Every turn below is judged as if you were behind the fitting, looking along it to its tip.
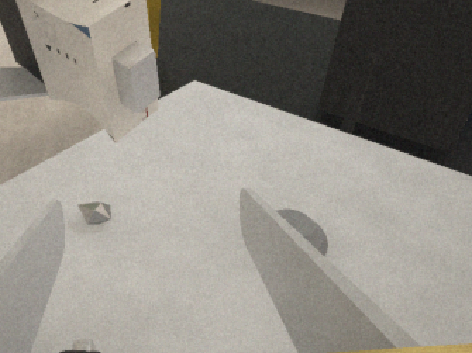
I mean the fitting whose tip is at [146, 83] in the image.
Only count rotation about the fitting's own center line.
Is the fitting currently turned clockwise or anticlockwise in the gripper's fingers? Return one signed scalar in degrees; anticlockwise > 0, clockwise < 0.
-9

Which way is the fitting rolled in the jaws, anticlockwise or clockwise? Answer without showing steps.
clockwise
